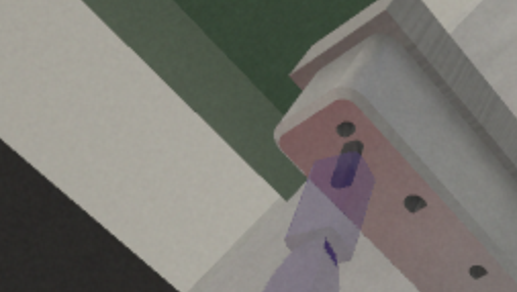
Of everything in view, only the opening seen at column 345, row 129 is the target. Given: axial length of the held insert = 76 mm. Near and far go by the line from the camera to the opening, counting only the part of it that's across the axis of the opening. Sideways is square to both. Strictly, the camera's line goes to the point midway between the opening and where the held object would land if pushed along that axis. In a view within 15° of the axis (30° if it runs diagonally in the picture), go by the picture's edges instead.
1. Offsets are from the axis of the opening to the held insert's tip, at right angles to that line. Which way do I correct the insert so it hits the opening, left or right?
left
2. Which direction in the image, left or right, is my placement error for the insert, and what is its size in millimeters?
Right, 3.0 mm
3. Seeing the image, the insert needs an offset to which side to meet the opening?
The left
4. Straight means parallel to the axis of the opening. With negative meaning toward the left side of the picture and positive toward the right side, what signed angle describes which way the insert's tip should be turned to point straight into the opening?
+7.4°
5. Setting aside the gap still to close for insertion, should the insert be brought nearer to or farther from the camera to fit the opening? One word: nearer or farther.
farther
